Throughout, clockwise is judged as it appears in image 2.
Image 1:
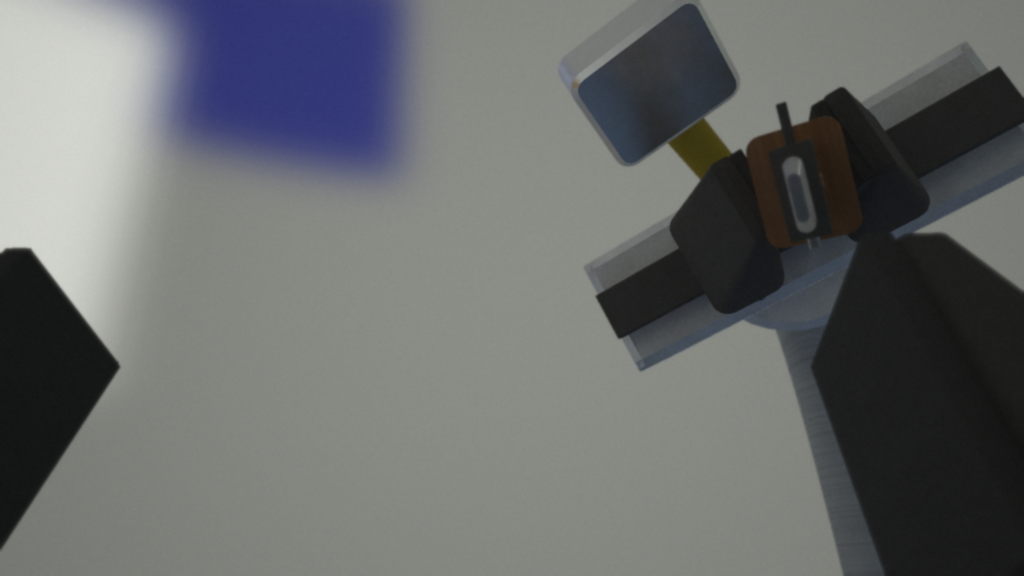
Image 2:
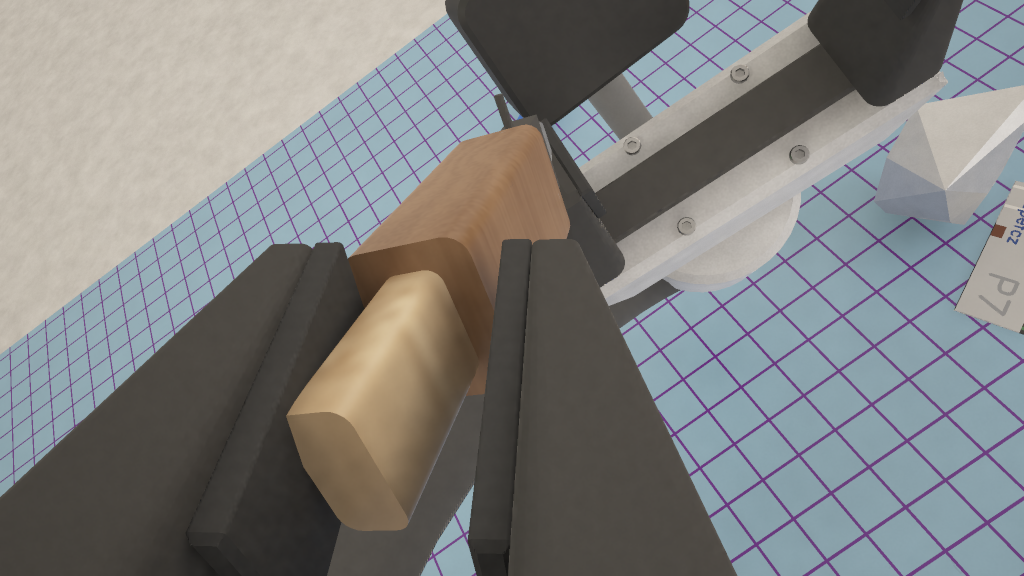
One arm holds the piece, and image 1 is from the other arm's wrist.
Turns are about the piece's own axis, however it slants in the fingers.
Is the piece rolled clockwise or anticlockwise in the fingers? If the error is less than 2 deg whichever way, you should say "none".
anticlockwise
